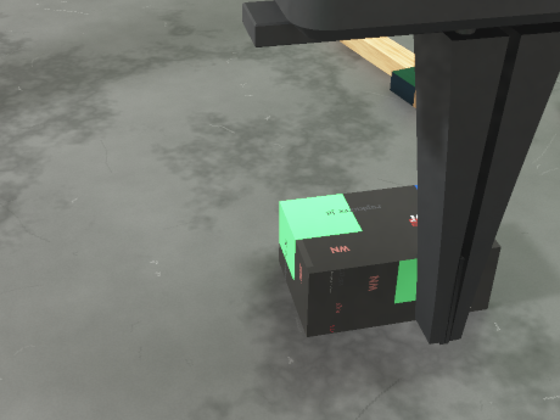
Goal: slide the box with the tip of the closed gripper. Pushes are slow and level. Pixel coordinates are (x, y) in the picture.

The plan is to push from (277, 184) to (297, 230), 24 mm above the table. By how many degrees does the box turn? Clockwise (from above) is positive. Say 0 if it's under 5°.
-16
